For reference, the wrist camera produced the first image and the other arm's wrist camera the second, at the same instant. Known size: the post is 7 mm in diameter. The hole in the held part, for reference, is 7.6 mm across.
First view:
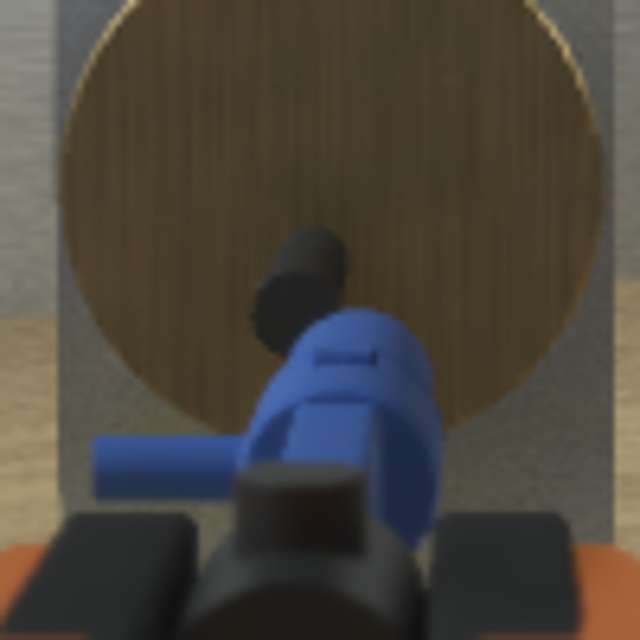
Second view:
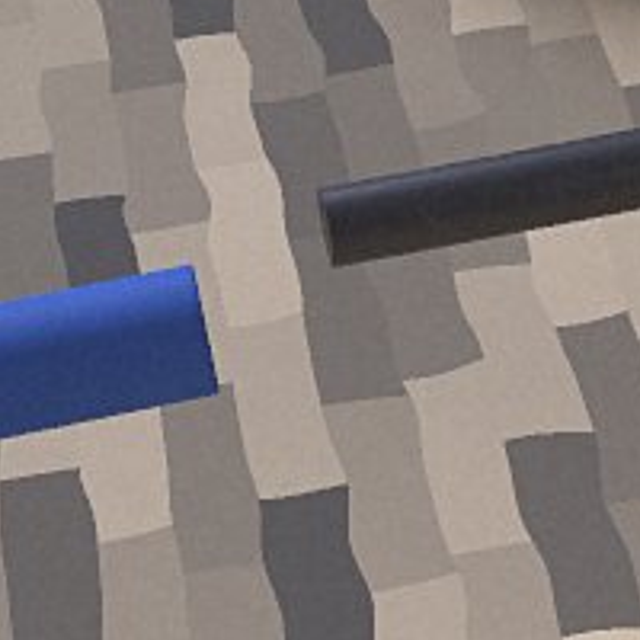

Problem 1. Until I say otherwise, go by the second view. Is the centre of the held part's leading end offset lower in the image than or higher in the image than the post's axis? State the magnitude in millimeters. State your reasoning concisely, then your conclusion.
Leading end at (206, 328), post at (325, 228)
Gap along the axis ≈ 11.8 mm
Pushed straight on, it lands at (341, 303)
Its miss has a component of 76.0 px toward the bottom of the picture
Scale that way ≈ 11.65 px/mm
Offset = 76.0 / 11.65 = 6.5 mm
Answer: lower, 6.5 mm
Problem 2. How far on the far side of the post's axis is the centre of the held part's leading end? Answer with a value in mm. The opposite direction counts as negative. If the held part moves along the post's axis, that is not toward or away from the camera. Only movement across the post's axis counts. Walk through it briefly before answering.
Leading end at (206, 328), post at (325, 228)
Gap along the axis ≈ 11.8 mm
Pushed straight on, it lands at (341, 303)
Its miss has a component of 1.7 px nearer to the camera
Scale that way ≈ 1.0 px/mm
Offset = 1.7 / 1.0 = 1.7 mm
Answer: -1.7
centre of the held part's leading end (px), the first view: (359, 383)
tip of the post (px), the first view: (294, 315)
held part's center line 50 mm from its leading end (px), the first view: (333, 512)
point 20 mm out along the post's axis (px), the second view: (98, 271)
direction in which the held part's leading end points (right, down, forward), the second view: [0.98, -0.21, 0.04]
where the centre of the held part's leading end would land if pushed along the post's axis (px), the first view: (361, 365)
